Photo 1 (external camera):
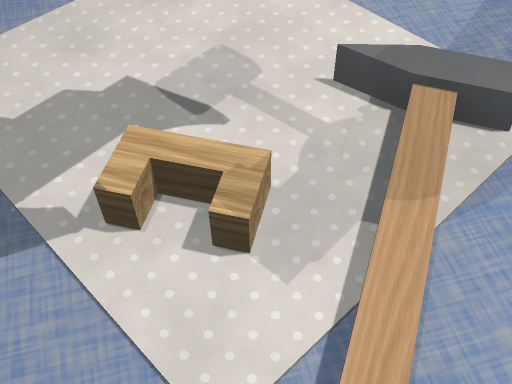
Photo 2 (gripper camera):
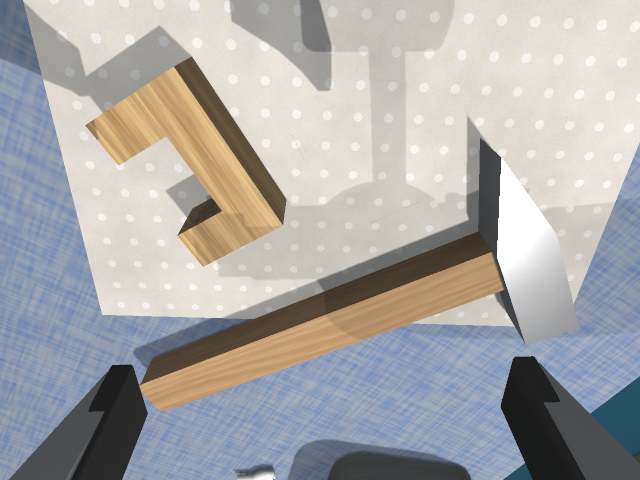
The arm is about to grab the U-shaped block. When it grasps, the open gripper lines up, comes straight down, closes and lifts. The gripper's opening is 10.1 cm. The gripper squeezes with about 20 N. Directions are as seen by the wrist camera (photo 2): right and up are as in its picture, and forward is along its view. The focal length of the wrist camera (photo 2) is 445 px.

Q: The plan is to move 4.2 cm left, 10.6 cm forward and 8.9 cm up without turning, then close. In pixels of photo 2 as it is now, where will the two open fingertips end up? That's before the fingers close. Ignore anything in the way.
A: (143, 148) and (339, 144)

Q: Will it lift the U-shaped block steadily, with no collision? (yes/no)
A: no
